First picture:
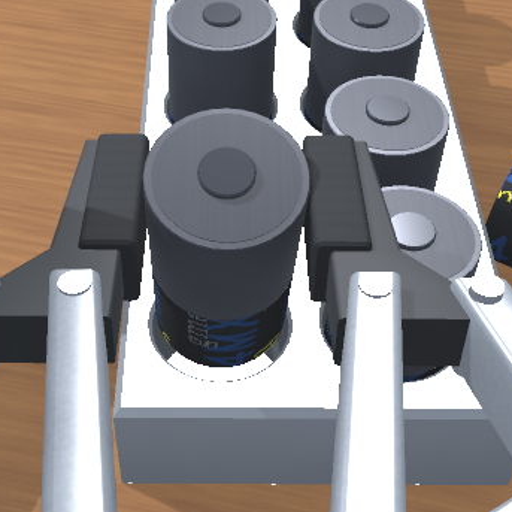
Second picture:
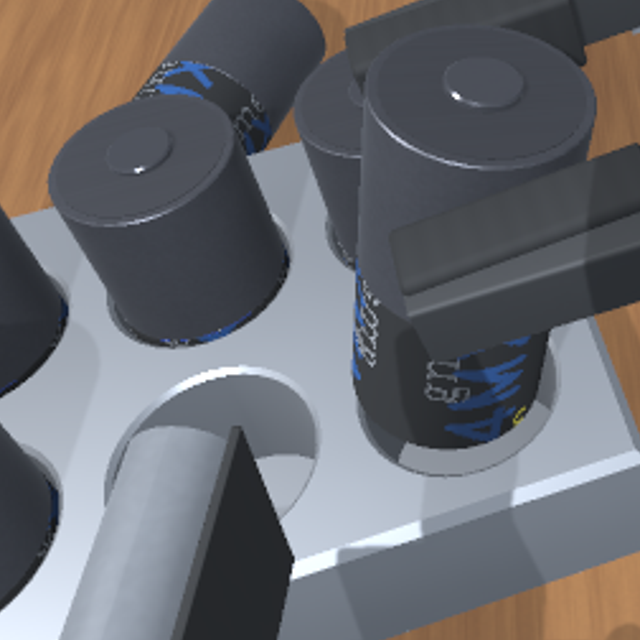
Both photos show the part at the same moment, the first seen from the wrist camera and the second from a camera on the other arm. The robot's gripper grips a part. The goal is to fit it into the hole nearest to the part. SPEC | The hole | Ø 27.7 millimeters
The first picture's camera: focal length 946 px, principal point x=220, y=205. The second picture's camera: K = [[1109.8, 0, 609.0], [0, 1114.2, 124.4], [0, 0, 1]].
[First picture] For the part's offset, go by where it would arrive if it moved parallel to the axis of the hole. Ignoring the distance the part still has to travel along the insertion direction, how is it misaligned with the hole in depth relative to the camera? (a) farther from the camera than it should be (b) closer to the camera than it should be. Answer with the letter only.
a

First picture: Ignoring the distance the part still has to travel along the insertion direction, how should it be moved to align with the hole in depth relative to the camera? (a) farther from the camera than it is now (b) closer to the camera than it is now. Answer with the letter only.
b

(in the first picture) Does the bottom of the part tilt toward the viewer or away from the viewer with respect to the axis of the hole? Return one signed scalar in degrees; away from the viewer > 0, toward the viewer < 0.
+15

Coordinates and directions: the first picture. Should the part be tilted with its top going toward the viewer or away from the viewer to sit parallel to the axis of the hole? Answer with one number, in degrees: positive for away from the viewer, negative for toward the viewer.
+15
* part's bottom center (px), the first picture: x=220, y=306
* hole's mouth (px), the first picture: x=220, y=321
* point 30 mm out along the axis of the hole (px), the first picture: x=221, y=218
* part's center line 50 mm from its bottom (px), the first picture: x=226, y=175
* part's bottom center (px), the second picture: x=447, y=371
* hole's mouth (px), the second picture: x=459, y=381
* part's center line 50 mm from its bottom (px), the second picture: x=483, y=88
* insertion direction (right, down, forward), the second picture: [0.07, 0.72, 0.69]
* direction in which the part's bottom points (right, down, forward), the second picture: [-0.17, 0.77, 0.62]
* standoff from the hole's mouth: 3.2 mm
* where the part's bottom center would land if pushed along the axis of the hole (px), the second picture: x=451, y=384
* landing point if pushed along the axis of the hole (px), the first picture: x=220, y=316
